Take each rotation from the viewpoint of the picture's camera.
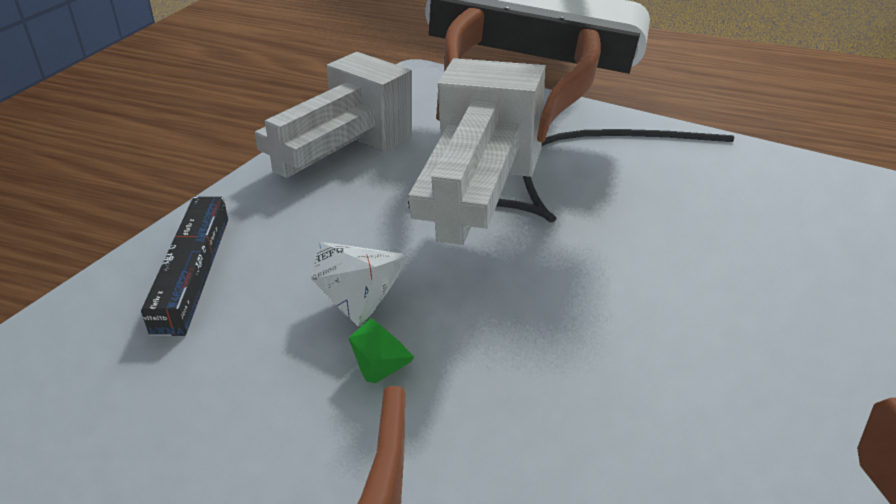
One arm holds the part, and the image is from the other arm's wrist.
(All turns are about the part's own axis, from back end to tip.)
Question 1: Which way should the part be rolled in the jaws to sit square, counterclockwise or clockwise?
Clockwise
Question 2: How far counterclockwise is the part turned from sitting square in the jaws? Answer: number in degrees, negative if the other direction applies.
7
